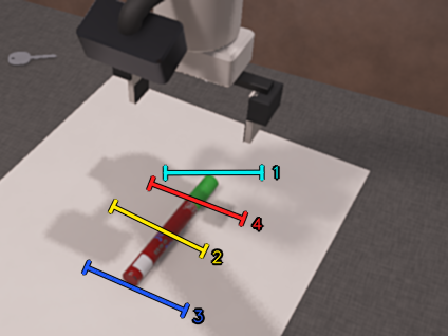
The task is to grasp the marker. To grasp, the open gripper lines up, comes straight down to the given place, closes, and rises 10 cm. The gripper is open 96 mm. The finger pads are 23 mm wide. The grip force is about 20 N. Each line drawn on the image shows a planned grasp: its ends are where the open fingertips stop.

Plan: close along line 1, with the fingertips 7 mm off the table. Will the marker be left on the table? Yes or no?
Yes
